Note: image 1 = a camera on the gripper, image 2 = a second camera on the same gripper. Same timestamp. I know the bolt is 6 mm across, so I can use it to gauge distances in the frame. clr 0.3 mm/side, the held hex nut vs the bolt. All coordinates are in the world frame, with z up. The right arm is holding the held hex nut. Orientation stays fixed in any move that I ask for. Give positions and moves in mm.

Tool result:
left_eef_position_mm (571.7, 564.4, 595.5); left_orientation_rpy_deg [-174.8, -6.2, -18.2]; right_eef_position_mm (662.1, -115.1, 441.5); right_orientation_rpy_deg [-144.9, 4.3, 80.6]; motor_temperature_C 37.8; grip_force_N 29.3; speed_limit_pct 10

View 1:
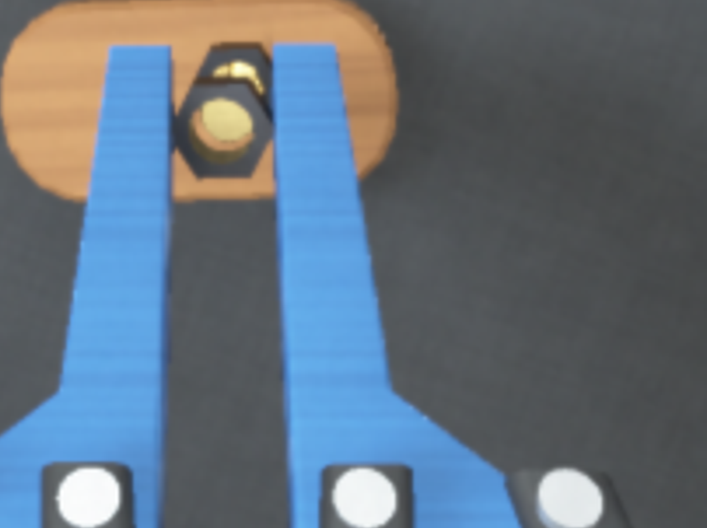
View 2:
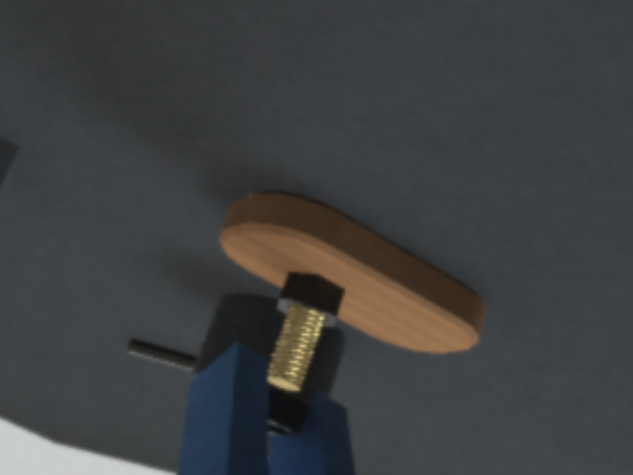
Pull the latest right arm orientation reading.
[-144.9, 4.3, 80.6]

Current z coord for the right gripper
441.5
